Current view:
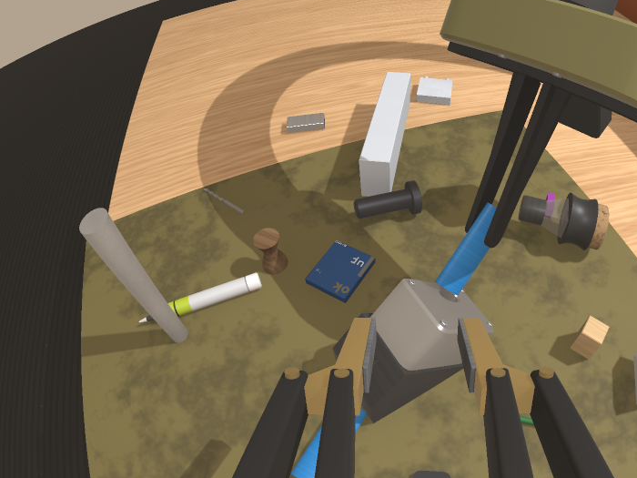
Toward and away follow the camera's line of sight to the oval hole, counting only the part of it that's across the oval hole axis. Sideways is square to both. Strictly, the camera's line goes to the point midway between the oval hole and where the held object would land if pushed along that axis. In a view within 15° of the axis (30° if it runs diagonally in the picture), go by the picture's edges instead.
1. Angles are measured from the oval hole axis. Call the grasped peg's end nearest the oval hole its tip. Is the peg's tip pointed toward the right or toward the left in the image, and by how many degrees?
Toward the right, 9°
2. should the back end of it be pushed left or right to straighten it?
right
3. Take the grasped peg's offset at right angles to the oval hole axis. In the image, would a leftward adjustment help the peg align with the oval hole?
No
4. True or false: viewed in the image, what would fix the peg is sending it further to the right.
True
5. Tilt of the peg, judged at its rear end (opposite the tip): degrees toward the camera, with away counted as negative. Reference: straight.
-14°
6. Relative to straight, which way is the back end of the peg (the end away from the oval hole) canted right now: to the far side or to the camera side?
Far side
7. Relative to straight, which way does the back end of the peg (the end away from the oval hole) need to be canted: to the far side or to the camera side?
Camera side
